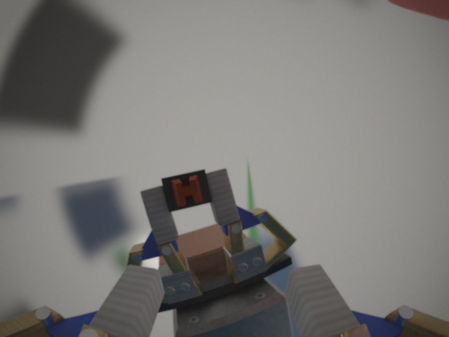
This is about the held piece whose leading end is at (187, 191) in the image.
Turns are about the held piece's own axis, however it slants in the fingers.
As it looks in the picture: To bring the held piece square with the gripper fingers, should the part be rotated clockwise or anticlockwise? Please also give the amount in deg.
3 deg anticlockwise

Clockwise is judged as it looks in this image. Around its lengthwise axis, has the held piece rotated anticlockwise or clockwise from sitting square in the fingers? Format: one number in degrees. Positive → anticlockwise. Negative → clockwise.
-3
